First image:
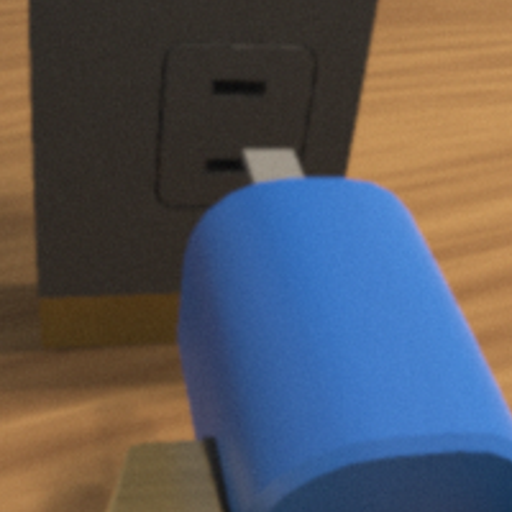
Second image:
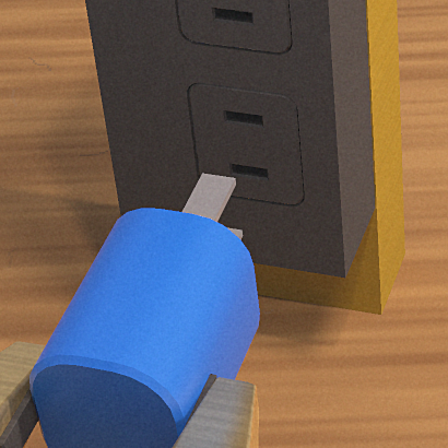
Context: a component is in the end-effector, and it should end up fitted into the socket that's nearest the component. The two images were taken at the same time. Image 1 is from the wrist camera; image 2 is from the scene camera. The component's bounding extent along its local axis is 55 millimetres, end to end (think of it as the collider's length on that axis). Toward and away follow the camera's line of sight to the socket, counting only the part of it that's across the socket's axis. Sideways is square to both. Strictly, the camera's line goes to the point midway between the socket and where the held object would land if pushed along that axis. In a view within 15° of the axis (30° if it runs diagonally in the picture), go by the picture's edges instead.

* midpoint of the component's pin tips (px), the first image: [260, 194]
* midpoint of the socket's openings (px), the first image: [234, 129]
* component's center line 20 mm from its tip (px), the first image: [295, 295]
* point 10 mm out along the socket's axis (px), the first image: [247, 164]
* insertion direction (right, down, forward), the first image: [-0.14, -0.68, 0.72]
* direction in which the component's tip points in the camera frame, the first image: [-0.13, -0.70, 0.70]
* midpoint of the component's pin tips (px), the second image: [223, 203]
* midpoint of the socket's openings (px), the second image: [246, 146]
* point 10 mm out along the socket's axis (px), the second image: [228, 178]
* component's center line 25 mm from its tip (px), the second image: [175, 298]
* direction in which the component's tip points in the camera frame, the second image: [0.28, -0.62, 0.74]
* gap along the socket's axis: 15.6 mm
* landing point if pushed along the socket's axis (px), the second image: [251, 152]
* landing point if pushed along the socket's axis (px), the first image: [239, 137]

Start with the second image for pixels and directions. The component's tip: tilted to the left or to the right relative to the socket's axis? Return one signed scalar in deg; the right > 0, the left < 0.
-1

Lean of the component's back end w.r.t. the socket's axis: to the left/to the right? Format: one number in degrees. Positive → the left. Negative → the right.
-1

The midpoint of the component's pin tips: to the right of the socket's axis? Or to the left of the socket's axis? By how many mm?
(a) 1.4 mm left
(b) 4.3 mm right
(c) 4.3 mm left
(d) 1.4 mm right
d

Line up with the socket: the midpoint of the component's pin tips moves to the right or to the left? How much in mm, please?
1.4 mm left

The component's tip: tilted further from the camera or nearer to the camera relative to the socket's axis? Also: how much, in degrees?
2 degrees nearer

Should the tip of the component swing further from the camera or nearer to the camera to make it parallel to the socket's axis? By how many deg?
2 degrees further
